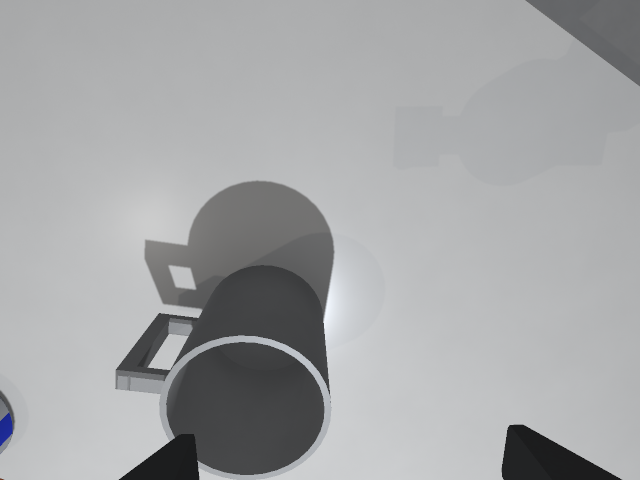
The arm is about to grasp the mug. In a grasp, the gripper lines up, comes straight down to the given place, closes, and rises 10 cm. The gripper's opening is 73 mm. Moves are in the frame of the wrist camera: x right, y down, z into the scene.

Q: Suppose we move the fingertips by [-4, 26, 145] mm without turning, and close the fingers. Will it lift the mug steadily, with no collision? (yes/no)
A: yes

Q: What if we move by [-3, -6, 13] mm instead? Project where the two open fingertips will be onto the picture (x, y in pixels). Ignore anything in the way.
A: [199, 407] and [469, 400]

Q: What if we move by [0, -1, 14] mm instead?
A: [212, 427] and [481, 420]
